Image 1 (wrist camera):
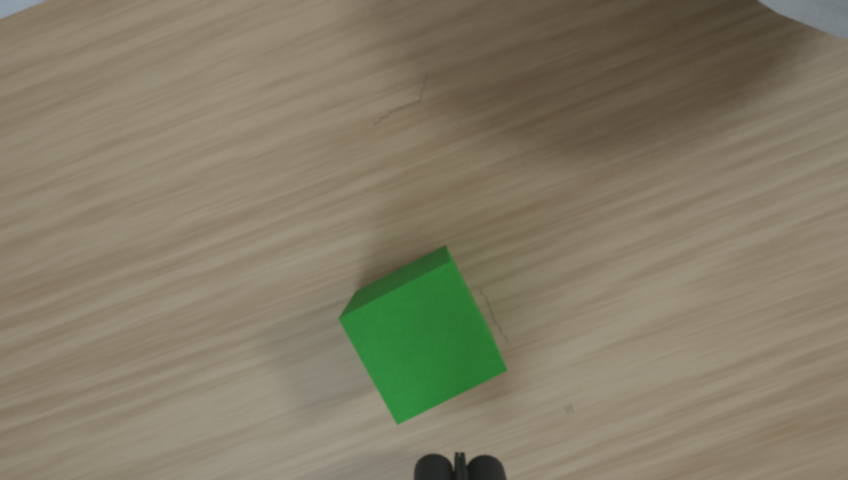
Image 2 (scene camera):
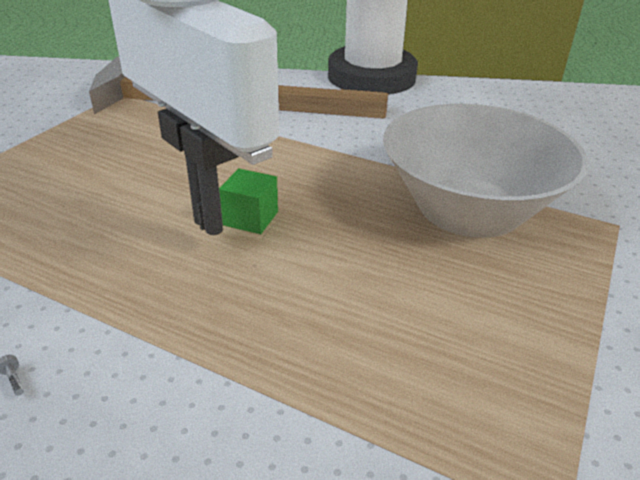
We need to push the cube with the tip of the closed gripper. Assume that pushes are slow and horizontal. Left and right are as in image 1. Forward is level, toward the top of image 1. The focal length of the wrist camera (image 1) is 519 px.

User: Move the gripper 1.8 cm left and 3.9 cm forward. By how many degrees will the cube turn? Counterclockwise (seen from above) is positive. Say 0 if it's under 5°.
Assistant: -45

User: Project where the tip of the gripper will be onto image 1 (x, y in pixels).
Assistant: (388, 322)

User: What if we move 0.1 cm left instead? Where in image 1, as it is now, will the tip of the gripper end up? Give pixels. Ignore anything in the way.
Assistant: (455, 472)
